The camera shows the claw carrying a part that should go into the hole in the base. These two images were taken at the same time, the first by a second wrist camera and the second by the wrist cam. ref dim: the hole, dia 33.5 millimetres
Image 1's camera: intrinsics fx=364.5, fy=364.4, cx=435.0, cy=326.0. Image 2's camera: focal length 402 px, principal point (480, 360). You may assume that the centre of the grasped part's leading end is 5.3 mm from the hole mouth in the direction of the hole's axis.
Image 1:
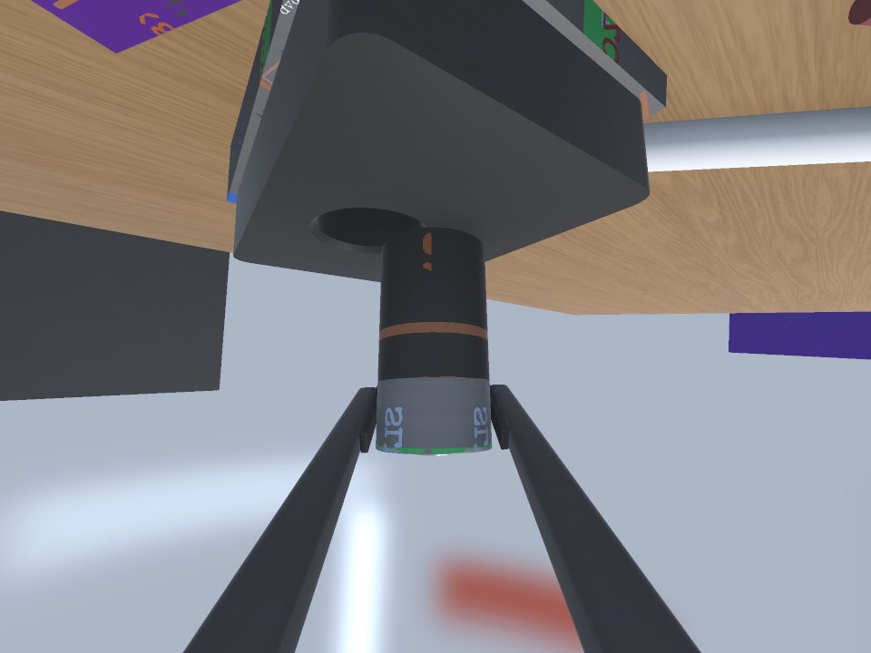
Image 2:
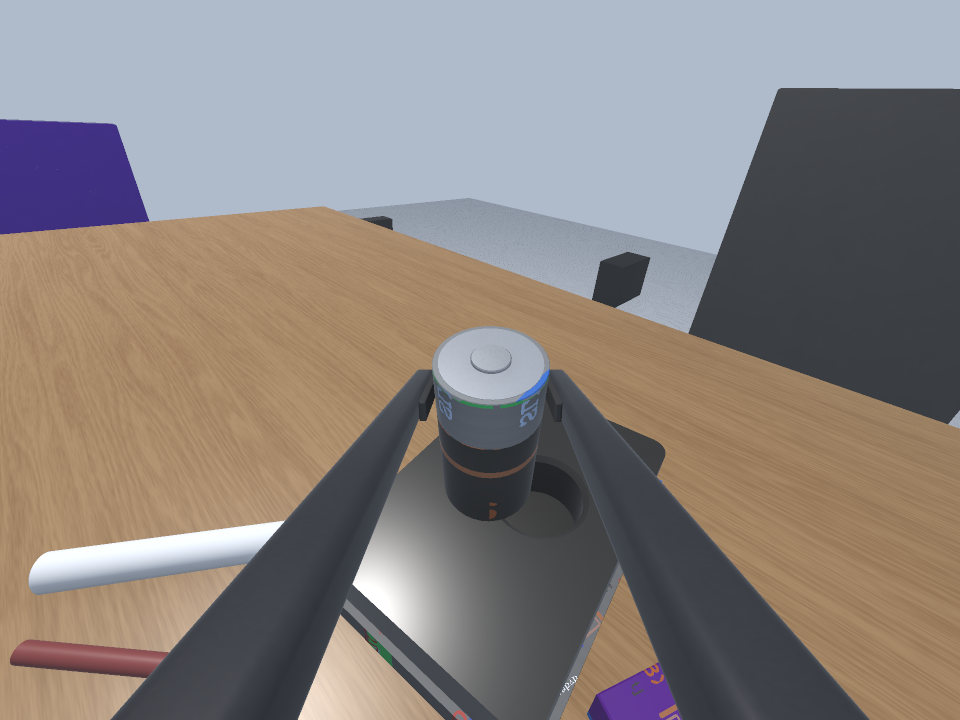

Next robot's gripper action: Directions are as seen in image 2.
Swing the part's rear end 5 degrees away from the camera, pivoting on its tip. Shift the part 20 mm right. Then push it straight in.
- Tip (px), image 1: (433, 251)
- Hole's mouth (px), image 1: (371, 234)
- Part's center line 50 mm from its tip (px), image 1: (433, 409)
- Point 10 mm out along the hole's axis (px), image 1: (370, 264)
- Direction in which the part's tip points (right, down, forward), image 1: [0.00, -0.97, 0.23]
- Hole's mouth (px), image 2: (539, 493)
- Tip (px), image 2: (487, 479)
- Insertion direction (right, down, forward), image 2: [0.01, 0.81, 0.59]
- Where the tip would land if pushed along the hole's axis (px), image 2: (487, 488)
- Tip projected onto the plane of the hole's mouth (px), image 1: (433, 235)
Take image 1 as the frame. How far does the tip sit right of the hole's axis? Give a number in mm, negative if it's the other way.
20
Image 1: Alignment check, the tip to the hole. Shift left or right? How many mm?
Left, 20 mm
